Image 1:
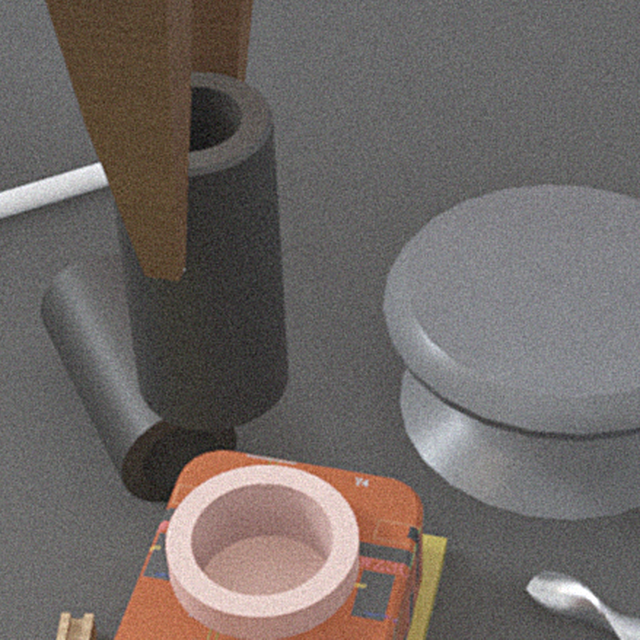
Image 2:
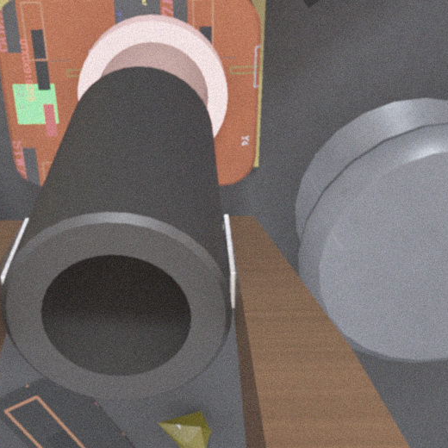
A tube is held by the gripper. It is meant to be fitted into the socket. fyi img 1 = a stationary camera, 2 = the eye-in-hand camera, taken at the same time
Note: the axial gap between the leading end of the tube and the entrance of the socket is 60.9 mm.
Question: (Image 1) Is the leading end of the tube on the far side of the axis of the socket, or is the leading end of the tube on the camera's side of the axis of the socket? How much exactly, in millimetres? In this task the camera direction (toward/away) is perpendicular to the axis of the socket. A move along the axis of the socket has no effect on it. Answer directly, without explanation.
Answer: Far side, 2.9 mm
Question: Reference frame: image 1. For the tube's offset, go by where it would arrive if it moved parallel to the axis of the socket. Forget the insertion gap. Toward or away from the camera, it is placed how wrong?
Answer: Too far away from the camera
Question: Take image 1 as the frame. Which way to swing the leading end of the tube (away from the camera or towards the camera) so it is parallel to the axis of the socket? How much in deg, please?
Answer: 0°
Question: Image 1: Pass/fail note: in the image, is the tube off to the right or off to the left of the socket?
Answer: Off to the left
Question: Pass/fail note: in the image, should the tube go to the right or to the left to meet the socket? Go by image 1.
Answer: To the right
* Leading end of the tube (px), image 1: [213, 374]
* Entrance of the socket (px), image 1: [261, 537]
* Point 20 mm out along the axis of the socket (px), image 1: [257, 488]
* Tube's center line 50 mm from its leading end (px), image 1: [198, 222]
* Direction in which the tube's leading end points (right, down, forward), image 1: [0.06, 0.77, 0.64]
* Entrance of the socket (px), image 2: [152, 98]
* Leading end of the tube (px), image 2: [141, 137]
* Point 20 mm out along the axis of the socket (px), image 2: [150, 118]
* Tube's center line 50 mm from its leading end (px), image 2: [129, 229]
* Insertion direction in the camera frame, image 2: [0.00, -0.52, 0.85]
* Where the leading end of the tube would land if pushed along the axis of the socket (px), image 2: [151, 72]
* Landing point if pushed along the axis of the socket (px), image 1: [229, 532]
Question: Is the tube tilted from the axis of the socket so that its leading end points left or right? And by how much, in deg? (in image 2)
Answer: 0°
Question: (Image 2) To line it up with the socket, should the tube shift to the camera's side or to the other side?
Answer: the other side
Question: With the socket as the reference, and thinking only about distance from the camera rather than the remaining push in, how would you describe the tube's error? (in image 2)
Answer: Closer to the camera than the target
